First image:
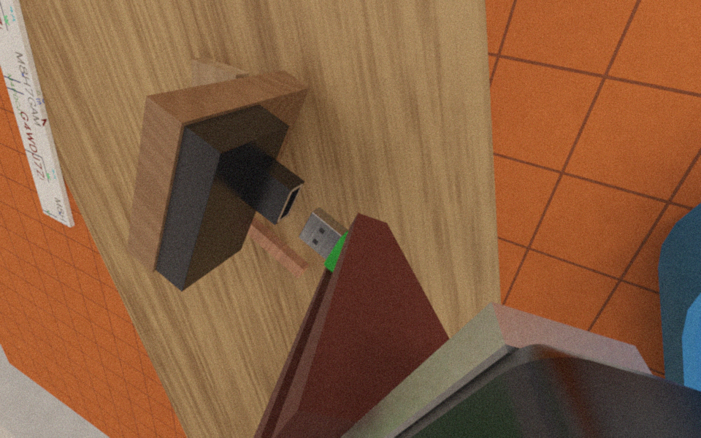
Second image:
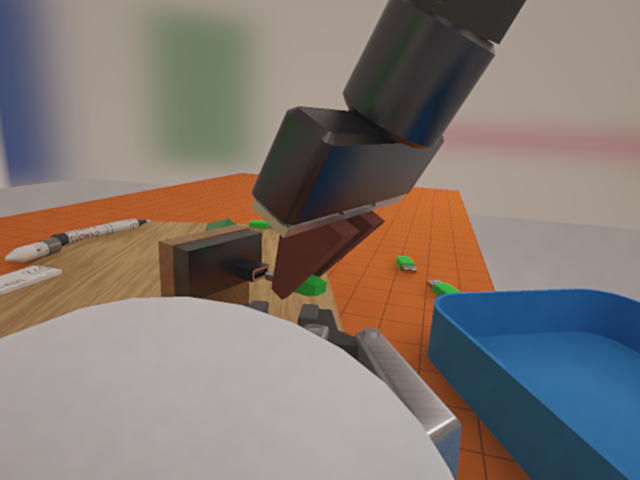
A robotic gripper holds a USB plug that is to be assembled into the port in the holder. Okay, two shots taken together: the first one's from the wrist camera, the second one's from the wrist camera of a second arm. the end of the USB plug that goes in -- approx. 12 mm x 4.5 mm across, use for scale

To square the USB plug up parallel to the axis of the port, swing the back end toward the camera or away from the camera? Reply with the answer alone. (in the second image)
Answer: Away
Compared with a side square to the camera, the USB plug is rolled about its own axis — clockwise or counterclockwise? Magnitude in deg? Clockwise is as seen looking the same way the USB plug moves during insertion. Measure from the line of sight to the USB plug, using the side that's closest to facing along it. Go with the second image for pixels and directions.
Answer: Counterclockwise, 26°
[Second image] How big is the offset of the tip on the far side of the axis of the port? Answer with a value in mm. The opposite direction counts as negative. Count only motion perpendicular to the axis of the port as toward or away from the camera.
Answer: -0.7
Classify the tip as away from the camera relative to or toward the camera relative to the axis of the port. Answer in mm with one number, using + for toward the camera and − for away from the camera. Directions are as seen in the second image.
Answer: +0.7
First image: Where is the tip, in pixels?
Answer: x=308, y=222
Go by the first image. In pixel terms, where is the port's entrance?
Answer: x=289, y=203
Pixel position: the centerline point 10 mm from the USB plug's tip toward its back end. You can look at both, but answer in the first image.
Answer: x=332, y=241
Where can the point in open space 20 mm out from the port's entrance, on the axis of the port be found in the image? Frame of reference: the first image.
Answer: x=338, y=240
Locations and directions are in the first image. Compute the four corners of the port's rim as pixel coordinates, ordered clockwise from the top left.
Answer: x=291, y=192, x=300, y=186, x=288, y=214, x=279, y=220
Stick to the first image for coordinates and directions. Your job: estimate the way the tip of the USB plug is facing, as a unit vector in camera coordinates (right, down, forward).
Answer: [-0.77, -0.62, 0.13]
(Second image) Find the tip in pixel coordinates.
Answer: x=271, y=274
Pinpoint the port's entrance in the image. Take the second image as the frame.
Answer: x=260, y=273
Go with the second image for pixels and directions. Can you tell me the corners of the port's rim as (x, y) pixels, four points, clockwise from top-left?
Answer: x=254, y=271, x=267, y=267, x=267, y=274, x=254, y=279
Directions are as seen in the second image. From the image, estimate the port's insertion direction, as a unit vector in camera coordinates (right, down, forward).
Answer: [-0.82, -0.18, 0.54]
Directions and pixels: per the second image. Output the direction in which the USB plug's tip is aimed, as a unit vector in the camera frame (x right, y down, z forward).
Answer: [-0.80, -0.18, 0.57]
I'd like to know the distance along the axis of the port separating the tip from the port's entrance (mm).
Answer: 9.0 mm
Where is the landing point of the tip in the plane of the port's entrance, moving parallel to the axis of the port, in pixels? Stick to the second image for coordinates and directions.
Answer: x=260, y=270
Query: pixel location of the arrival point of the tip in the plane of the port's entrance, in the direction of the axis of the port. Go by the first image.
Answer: x=286, y=205
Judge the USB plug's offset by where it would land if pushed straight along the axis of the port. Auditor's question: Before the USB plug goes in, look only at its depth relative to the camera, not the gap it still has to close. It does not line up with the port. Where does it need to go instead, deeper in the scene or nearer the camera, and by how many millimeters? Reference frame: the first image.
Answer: Deeper in the scene, 1.2 mm
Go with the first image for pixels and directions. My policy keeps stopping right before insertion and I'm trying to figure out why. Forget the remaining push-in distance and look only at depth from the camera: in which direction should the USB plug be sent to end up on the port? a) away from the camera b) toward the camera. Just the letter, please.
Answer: a
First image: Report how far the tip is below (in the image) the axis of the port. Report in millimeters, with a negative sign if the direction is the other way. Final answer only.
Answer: +1.1
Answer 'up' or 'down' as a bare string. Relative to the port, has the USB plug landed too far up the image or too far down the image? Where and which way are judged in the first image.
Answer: down
